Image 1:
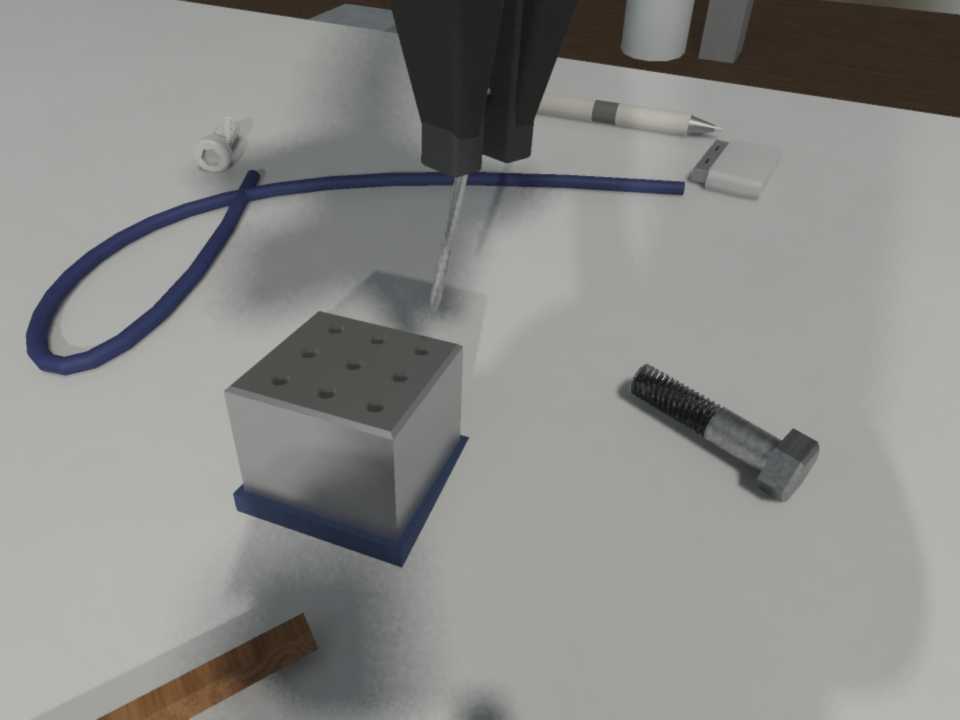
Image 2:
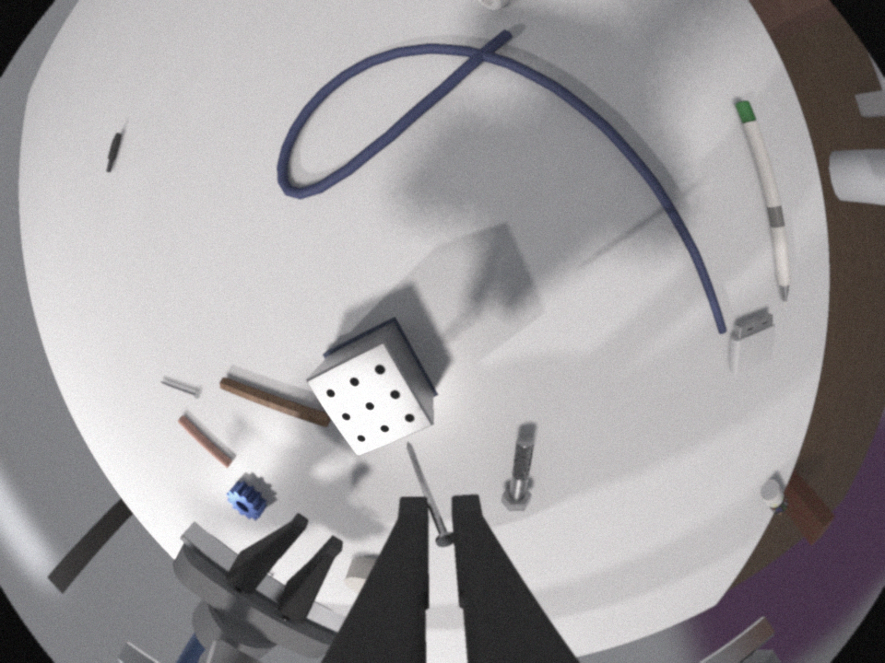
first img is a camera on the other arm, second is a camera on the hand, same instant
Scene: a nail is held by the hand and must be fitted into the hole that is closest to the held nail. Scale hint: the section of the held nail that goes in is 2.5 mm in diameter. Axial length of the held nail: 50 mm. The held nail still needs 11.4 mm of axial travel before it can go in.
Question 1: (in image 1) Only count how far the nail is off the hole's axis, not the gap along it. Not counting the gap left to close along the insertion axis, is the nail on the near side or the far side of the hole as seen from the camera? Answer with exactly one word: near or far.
near

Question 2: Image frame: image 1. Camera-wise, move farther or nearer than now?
Farther

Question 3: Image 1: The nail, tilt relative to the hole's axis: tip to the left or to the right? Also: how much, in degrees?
Left, 11°

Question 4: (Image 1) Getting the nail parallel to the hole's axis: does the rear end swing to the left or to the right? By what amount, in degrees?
Left, 11°

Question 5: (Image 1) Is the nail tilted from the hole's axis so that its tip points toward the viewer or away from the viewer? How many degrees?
Toward, 10°

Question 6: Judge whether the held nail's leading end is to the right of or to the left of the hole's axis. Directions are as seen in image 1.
Right

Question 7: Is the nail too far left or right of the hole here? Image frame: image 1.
right

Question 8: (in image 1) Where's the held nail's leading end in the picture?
(431, 316)

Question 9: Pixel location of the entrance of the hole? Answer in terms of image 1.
(421, 350)

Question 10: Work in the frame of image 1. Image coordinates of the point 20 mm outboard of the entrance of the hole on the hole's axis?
(421, 275)

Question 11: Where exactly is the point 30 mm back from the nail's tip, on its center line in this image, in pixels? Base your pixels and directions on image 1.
(459, 185)

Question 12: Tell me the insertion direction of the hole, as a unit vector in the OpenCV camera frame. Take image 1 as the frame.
[-0.04, 0.83, 0.56]

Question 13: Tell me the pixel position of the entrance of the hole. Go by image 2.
(409, 418)

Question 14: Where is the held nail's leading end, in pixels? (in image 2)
(407, 441)

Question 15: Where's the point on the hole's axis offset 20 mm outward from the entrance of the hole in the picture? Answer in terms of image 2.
(406, 445)

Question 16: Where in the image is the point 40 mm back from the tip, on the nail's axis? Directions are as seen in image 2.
(436, 515)

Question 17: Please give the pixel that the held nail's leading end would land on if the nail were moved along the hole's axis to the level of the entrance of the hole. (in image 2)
(409, 426)

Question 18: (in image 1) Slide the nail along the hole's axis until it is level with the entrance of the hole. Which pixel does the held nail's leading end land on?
(431, 357)
